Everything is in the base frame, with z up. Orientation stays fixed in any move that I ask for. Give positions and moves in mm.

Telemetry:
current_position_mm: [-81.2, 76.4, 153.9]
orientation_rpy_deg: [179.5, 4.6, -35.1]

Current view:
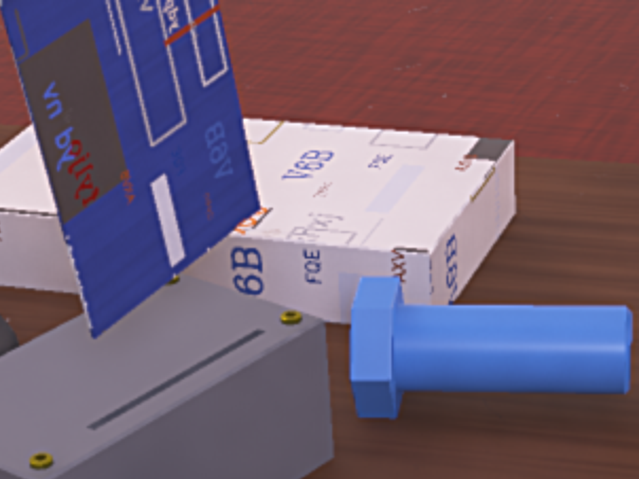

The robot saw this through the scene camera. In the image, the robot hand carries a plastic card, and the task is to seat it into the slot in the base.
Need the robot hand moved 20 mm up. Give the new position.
[-81.2, 76.4, 173.9]

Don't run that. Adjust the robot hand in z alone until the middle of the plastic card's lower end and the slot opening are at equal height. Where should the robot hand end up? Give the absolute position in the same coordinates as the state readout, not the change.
[-81.2, 76.4, 126.7]
